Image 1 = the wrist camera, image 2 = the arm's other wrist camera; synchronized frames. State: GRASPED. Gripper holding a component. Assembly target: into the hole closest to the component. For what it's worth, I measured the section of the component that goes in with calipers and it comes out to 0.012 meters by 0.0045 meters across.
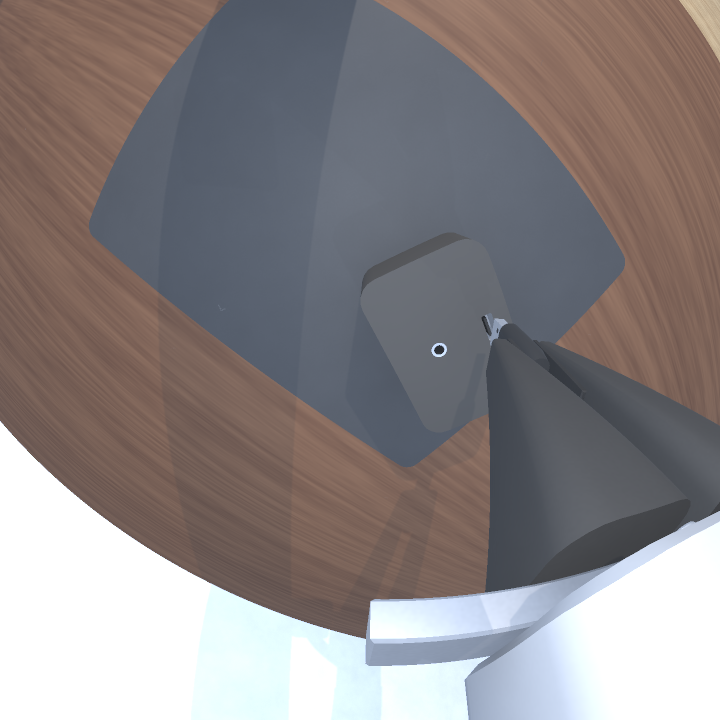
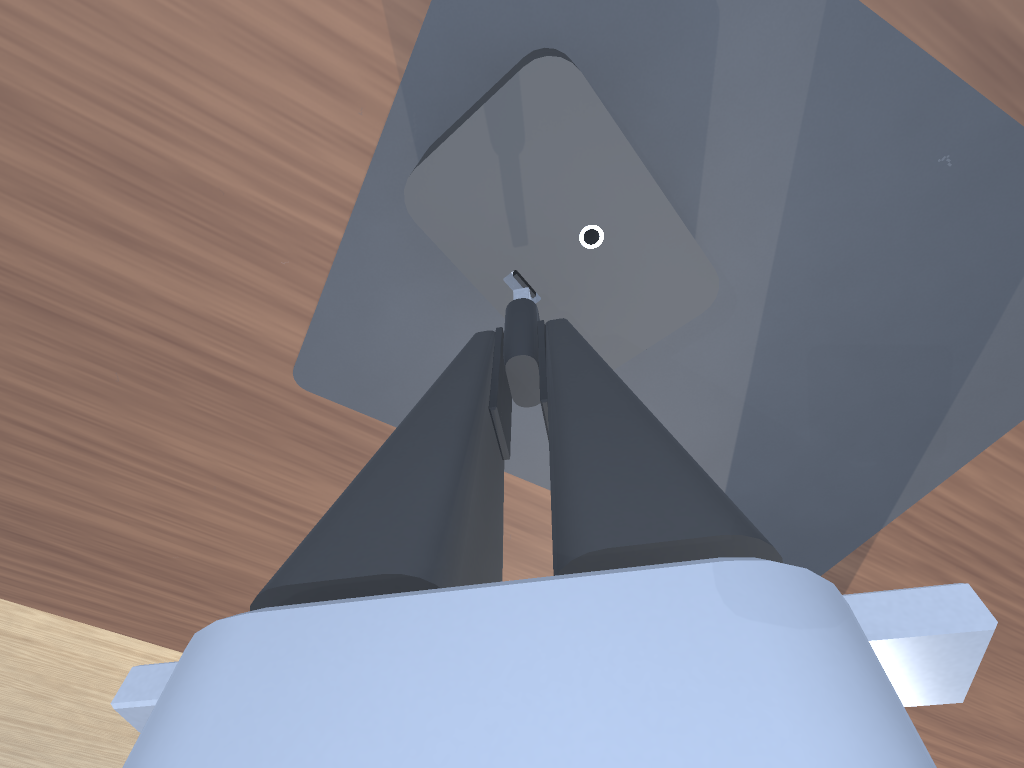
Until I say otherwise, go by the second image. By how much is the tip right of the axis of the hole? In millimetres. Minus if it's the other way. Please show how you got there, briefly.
Tip at (524, 306), hole at (522, 289)
Gap along the axis ≈ 9.5 mm
Pushed straight in, it lands at (524, 293)
Its miss has a component of 2.5 px right
Scale that way ≈ 3.24 px/mm
Offset = 2.5 / 3.24 = 0.8 mm
Answer: 0.8
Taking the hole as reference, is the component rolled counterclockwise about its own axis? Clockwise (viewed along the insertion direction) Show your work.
Across its tip, its midline runs from (517, 307) to (532, 305)
Matched to the hole, that would run from (519, 310) to (530, 302)
So it's rolled about 29° clockwise
Answer: no
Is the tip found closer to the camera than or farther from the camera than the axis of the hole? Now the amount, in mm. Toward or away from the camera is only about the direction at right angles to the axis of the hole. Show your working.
The second image: tip at (524, 306), hole at (522, 289)
The first image: tip at (496, 331), hole at (490, 326)
Let g be the gap along the axis, d the offset away from the second image's camera, and s the offset to the right in the second image
s ≈ 0.8 mm
In the second image it looks 5.0 mm out along the axis: 0.41 g + 0.91 d = 5.0
In the first image it looks 3.4 mm out along the axis: 0.48 g - 0.45 d - 0.75 s = 3.4
Solving: g = 9.5 mm, d = 1.2 mm
Answer: farther, 1.2 mm
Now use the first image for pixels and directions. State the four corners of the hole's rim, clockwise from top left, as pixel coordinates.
(480, 317), (491, 312), (499, 336), (489, 340)
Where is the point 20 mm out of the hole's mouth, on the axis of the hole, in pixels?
(505, 344)
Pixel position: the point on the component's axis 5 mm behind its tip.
(500, 336)
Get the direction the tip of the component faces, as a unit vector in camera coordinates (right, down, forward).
[0.03, -0.45, 0.89]
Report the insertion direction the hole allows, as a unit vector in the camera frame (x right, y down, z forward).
[0.03, -0.45, 0.89]
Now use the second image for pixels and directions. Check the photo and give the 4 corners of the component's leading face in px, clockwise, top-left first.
(513, 289), (528, 286), (535, 323), (521, 325)
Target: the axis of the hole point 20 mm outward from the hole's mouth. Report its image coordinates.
(522, 318)
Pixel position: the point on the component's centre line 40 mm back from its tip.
(524, 380)
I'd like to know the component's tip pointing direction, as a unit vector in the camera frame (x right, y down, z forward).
[0.02, -0.55, 0.83]
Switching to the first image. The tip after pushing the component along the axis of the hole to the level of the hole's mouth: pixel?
(489, 323)
